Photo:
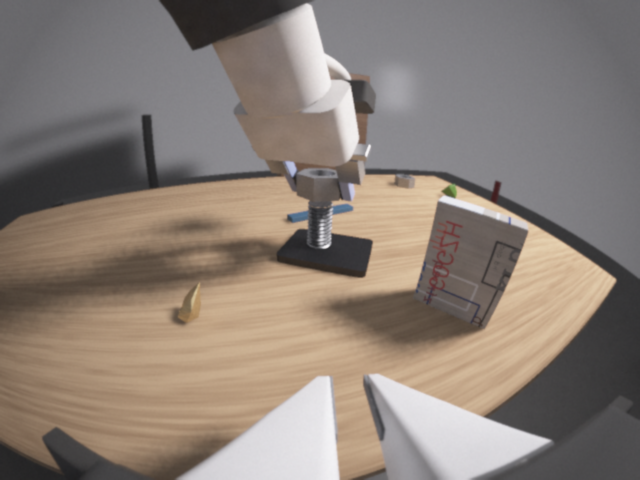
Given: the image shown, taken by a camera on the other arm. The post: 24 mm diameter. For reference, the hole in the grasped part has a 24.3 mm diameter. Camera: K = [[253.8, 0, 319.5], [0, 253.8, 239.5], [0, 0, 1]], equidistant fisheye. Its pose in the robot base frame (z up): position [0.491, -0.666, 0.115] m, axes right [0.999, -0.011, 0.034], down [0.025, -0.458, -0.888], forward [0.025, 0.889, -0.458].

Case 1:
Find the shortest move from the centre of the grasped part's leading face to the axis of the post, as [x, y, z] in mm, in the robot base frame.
[0.0, 0.0, 0.0]
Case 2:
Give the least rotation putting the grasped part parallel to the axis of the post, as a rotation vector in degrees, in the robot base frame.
[0, 0, 0]
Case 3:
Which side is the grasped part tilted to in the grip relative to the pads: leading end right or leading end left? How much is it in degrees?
0°
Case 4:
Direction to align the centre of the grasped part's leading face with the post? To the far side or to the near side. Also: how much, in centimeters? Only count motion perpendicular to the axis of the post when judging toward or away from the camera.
Can't tell exactly from this view: probably between 0.70 cm to the near side and 0.50 cm to the far side. A closer look or another angle would help.
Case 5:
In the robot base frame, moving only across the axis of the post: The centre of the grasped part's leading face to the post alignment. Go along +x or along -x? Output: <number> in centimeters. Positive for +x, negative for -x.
0.00
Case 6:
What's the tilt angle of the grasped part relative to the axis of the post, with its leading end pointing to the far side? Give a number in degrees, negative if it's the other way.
0
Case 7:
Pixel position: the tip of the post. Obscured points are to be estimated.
(320, 202)
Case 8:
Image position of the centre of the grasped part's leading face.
(320, 194)
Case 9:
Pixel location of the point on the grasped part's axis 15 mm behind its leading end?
(321, 178)
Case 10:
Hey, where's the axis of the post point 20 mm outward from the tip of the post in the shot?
(321, 181)
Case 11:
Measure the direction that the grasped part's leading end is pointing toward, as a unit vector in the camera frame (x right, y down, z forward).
[-0.04, 0.89, 0.46]
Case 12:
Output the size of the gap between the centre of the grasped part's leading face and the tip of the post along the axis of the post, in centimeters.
0.73
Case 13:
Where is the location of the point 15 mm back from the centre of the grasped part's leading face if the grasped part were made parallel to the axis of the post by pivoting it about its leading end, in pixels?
(321, 178)
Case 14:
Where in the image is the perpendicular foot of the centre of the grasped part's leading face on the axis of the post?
(320, 194)
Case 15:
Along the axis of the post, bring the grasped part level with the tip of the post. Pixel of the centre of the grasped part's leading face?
(320, 202)
